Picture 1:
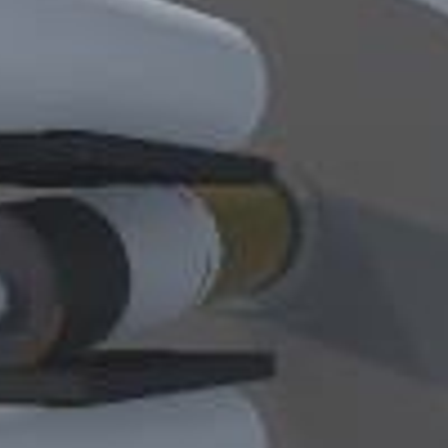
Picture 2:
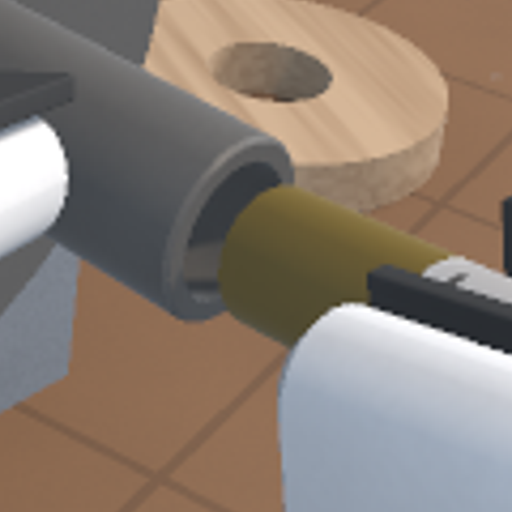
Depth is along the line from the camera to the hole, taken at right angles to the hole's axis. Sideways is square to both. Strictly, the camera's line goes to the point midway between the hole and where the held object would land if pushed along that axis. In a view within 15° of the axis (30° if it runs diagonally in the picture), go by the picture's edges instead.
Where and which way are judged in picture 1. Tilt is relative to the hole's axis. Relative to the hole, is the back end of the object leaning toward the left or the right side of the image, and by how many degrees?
Toward the left side, 11.4 degrees

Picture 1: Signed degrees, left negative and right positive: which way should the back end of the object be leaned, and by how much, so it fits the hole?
+11.4°

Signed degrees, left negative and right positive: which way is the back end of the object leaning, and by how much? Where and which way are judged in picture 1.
-11.4°

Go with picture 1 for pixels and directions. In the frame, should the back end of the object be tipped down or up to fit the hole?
up
